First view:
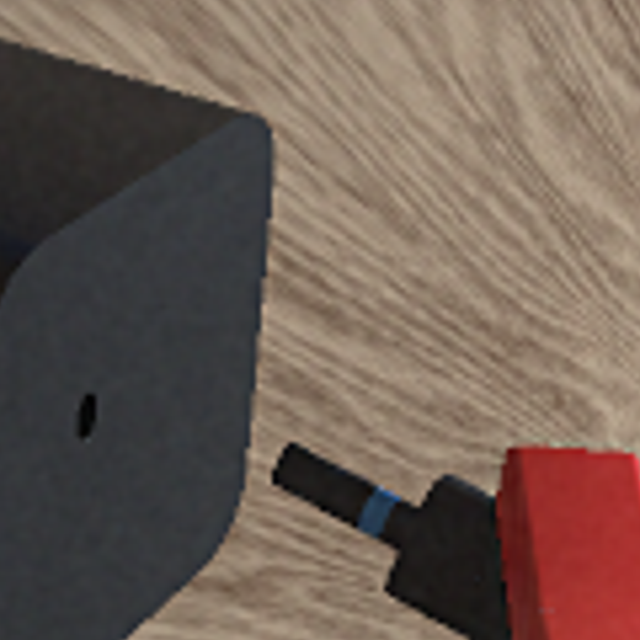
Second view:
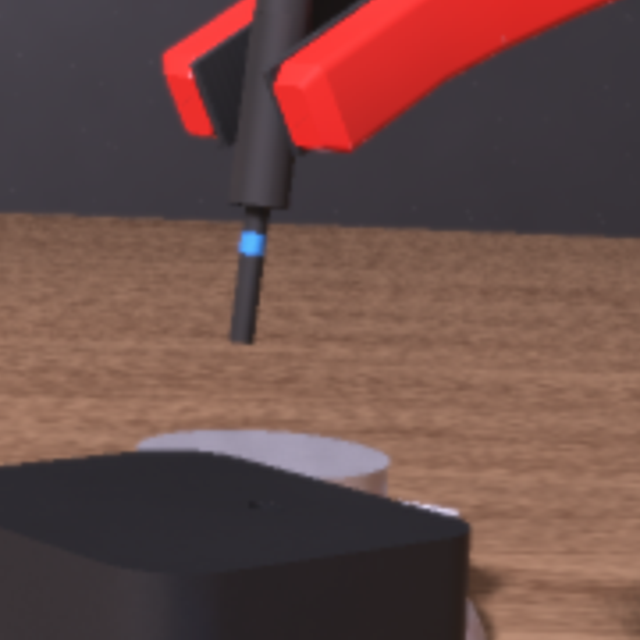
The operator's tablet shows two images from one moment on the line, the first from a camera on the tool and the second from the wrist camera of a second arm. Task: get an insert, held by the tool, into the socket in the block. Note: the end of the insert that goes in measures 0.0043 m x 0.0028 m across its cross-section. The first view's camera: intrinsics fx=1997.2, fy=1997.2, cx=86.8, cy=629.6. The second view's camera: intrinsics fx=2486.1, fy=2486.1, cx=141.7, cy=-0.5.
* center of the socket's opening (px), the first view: (86, 416)

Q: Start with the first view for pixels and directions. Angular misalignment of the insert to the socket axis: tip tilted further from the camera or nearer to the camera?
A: further

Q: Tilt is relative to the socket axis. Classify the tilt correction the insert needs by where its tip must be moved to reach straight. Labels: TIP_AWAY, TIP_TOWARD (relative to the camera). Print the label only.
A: TIP_TOWARD

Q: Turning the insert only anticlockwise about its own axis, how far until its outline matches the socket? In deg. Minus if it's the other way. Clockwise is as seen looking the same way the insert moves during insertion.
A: 31

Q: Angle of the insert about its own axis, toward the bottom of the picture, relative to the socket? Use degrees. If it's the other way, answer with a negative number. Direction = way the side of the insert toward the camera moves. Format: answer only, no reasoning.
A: -31
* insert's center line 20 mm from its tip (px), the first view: (466, 560)
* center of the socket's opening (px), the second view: (267, 506)
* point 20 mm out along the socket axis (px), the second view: (274, 327)
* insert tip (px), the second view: (241, 343)

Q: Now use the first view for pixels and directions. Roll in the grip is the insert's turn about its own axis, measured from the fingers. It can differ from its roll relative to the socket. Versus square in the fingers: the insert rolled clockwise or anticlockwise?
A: clockwise
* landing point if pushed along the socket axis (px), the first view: (114, 398)
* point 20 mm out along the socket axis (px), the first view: (272, 489)
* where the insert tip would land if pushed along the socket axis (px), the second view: (233, 510)
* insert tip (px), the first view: (283, 463)
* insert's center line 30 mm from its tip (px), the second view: (274, 74)

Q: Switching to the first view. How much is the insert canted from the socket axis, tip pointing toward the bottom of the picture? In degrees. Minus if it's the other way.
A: -6

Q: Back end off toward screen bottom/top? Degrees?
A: Toward screen bottom, 6°

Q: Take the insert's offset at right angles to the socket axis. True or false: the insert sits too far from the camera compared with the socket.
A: True
